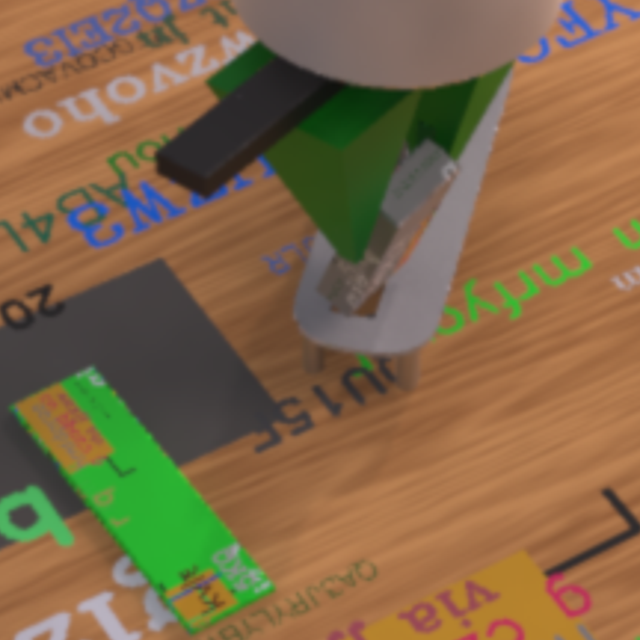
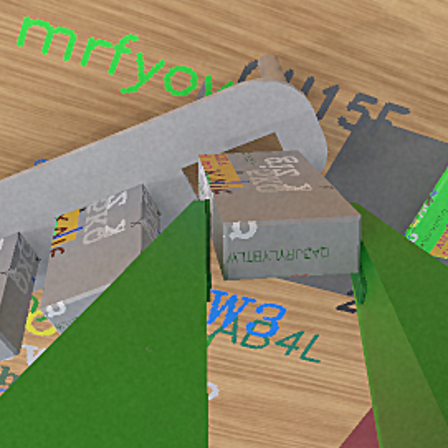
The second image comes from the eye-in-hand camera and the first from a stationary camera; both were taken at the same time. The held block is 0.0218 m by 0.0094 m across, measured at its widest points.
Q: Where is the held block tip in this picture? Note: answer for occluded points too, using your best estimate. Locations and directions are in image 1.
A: (361, 275)

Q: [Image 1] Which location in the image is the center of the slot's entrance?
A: (363, 278)

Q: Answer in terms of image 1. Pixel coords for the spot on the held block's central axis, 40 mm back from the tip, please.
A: (412, 183)

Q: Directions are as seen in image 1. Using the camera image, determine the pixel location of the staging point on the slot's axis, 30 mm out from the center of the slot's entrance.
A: (363, 180)

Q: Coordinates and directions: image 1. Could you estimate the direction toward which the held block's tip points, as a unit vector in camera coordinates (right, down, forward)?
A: [-0.29, 0.37, 0.88]

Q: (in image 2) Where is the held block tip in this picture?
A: (248, 172)

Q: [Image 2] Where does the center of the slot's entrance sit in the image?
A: (235, 167)

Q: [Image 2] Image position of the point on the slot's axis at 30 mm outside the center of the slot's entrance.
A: (254, 267)

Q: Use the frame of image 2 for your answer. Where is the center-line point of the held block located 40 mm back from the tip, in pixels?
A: (292, 247)

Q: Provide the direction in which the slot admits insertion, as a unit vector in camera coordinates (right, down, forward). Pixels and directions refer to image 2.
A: [-0.05, -0.48, 0.87]

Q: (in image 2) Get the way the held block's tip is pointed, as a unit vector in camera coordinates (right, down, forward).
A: [-0.08, -0.14, 0.99]

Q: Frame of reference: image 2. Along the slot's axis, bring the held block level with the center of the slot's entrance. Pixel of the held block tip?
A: (245, 162)

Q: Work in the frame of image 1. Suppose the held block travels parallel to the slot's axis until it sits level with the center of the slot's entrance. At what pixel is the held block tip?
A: (361, 286)

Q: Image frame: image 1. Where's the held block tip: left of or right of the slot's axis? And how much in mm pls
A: 0 mm

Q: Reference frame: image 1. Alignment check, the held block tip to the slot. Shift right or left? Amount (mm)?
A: 0 mm

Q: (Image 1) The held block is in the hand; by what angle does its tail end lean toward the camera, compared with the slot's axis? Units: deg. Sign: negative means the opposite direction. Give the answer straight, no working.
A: 14

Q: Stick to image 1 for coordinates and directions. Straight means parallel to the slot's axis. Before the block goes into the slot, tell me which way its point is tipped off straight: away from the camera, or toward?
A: Away

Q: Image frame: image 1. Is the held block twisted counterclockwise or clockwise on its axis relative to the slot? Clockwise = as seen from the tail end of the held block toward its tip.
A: clockwise

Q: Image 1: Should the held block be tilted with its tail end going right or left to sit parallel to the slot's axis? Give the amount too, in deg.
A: left, 15°

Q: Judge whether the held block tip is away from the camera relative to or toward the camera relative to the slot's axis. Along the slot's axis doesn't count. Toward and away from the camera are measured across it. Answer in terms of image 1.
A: toward

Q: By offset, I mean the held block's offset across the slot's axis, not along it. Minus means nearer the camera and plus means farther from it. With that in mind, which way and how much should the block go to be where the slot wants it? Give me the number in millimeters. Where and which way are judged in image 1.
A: +2 mm
